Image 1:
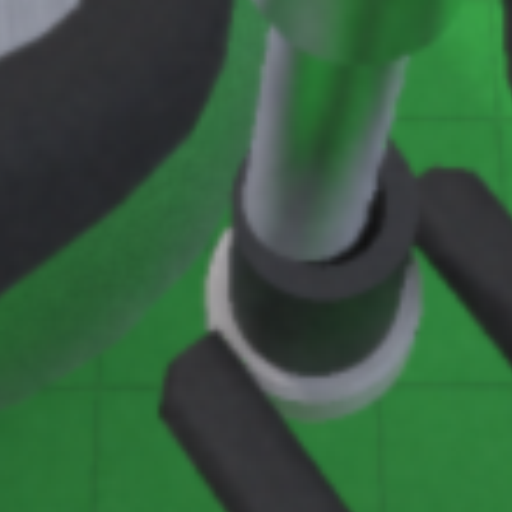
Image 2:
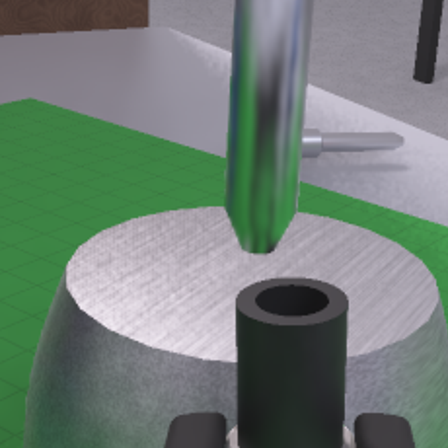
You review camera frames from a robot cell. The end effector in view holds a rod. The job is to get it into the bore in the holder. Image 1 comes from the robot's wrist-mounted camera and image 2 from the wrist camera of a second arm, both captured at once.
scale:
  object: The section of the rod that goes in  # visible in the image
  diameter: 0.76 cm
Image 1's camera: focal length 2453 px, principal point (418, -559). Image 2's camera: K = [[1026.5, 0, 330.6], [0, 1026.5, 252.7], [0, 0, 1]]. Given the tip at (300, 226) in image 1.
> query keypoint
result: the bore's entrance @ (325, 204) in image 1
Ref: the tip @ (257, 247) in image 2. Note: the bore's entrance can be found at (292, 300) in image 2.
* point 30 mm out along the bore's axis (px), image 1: (346, 22)
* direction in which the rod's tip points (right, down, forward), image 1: [-0.12, 0.62, 0.78]
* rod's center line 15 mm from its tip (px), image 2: (267, 106)
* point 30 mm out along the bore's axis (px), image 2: (295, 21)
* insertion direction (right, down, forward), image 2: [-0.03, 0.92, 0.39]
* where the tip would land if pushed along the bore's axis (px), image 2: (258, 307)
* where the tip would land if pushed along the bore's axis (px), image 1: (297, 261)
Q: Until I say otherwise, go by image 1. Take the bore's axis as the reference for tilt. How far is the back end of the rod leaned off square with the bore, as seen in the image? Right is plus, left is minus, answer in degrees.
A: 2°
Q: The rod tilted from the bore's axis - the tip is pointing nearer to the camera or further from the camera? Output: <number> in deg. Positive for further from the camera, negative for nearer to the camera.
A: -3
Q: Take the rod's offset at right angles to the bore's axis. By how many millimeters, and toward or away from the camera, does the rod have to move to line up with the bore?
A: 3.9 mm away from the camera.
